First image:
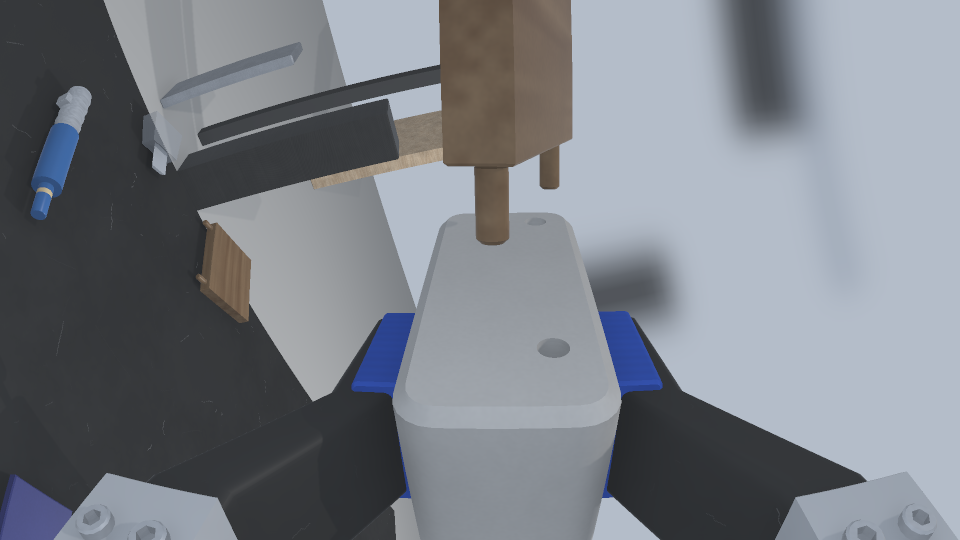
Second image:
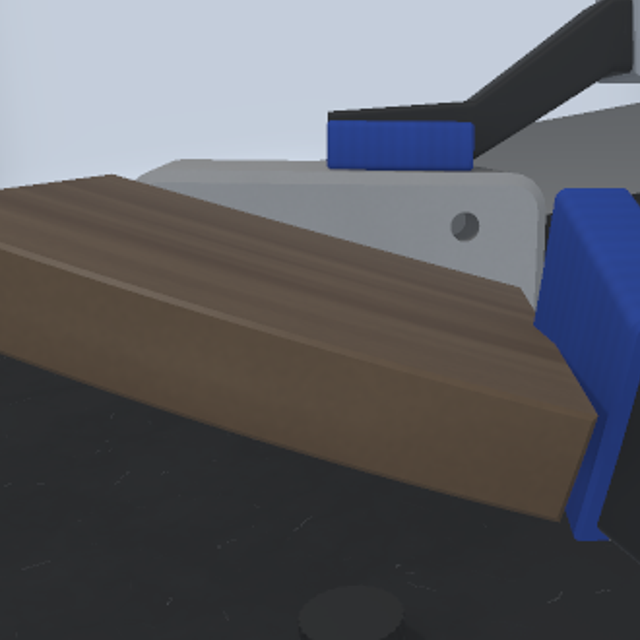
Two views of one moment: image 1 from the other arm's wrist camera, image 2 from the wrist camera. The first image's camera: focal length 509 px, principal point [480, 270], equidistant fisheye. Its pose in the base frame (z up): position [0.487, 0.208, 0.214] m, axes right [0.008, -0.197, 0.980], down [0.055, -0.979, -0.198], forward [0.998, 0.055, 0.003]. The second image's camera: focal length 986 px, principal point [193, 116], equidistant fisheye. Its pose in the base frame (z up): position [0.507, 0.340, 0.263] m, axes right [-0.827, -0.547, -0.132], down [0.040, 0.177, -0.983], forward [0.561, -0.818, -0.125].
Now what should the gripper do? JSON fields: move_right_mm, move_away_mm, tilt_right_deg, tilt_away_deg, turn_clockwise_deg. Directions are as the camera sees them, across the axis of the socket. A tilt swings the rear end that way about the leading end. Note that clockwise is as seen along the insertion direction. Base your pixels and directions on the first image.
{"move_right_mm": 2.6, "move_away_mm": -1.3, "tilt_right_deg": 0, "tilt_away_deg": -10, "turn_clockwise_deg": -14}
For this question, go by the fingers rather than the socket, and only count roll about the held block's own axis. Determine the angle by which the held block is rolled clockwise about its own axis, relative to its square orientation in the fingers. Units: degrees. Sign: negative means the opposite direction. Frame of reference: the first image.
14
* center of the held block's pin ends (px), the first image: [528, 208]
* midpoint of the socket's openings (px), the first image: [542, 270]
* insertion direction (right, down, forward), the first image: [0.03, 0.89, 0.46]
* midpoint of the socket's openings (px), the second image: [318, 226]
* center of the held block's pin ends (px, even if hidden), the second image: [312, 252]
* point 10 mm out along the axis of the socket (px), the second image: [322, 233]
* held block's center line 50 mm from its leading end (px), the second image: [253, 317]
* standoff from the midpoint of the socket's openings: 11.1 mm
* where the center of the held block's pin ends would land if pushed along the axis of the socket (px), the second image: [308, 242]
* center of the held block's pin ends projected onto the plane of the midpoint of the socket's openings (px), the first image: [527, 266]
